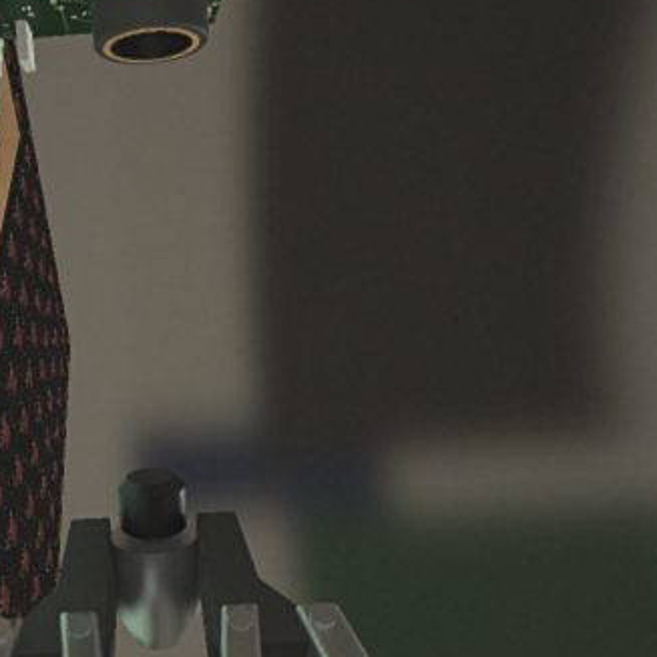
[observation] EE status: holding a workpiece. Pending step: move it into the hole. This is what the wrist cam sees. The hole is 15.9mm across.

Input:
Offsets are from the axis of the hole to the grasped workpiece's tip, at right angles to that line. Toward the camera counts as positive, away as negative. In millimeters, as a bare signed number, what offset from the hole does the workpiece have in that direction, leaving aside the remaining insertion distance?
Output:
-6
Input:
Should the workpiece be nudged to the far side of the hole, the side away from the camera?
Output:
No
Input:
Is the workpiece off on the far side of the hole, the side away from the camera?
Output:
Yes
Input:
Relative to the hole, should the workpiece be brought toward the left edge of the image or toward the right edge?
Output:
It should be brought toward the right edge.
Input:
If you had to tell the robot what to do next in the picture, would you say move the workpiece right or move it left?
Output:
I'd say move it right.
